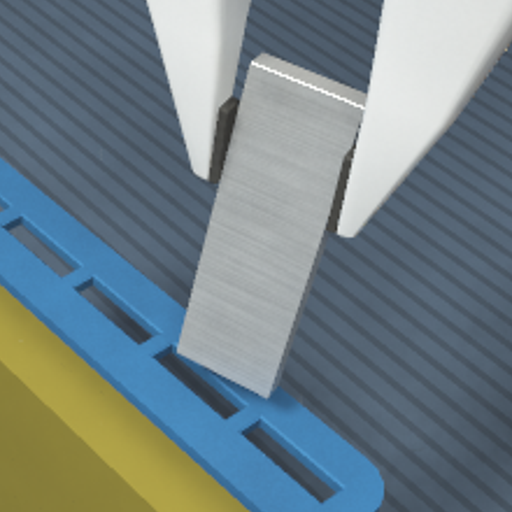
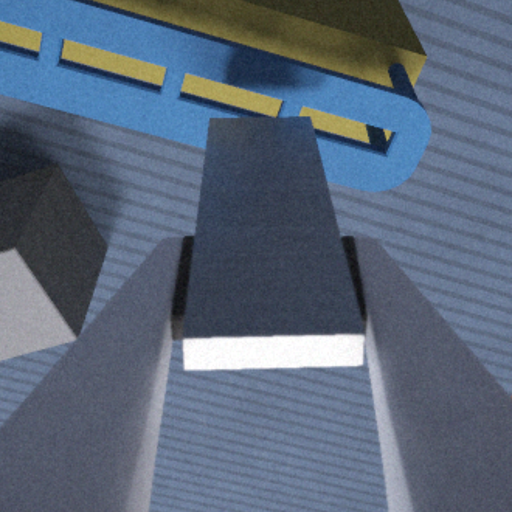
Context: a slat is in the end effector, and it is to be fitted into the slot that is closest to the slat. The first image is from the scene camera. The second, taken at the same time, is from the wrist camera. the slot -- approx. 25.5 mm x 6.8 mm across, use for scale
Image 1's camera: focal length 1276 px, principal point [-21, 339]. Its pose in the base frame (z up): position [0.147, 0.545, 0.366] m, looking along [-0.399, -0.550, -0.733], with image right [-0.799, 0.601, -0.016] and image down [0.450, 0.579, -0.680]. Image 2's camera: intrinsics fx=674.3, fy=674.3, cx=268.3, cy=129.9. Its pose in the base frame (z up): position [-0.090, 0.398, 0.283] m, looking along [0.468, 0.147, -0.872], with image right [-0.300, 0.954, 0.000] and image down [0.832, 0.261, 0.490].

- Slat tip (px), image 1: [226, 369]
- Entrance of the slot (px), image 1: [198, 379]
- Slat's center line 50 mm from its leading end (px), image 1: [277, 197]
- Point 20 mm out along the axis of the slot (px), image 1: [208, 322]
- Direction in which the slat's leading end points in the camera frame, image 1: [-0.08, 0.73, 0.68]
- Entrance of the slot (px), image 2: [231, 99]
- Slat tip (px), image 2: [260, 127]
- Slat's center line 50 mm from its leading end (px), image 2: [267, 239]
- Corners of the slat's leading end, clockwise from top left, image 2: [209, 117], [310, 116], [310, 136], [210, 138]
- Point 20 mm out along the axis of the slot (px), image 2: [227, 139]
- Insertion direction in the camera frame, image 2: [0.00, -0.49, 0.87]
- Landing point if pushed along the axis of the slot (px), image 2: [260, 107]
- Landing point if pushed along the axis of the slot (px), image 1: [221, 397]
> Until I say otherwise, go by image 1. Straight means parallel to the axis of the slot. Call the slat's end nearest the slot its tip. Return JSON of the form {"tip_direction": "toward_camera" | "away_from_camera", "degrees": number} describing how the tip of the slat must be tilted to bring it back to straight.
{"tip_direction": "away_from_camera", "degrees": 5}
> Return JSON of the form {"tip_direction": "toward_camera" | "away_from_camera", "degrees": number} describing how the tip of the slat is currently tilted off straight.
{"tip_direction": "toward_camera", "degrees": 5}
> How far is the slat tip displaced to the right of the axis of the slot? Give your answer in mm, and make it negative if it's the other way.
6
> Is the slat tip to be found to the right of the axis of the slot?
Yes
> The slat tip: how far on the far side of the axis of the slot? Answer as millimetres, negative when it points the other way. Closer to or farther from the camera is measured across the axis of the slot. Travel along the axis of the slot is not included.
-5
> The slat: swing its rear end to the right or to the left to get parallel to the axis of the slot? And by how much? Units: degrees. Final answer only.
Left, 4°
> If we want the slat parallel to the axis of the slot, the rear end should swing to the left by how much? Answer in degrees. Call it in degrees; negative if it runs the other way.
4
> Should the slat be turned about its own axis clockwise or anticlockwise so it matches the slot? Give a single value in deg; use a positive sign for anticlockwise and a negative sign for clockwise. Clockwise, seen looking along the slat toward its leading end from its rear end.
-17
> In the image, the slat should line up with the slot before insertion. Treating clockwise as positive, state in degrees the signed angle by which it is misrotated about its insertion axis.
-17°
